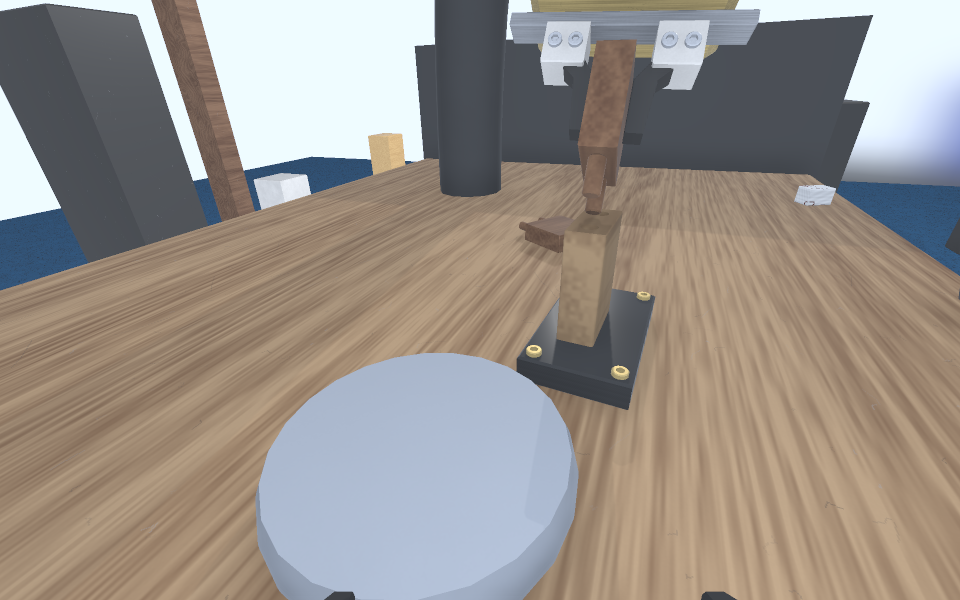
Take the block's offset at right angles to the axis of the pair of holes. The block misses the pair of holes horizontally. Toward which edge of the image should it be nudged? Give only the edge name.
right
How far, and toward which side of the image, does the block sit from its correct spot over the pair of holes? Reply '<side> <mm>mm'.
left 2.0mm
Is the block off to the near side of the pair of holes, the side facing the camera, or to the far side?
near
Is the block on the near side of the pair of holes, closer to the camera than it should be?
Yes
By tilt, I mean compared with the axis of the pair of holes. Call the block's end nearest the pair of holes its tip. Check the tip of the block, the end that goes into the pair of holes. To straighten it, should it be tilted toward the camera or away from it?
Away from it
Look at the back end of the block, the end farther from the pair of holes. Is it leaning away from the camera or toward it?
Away
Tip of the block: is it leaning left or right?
Left.
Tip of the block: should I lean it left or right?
Right.
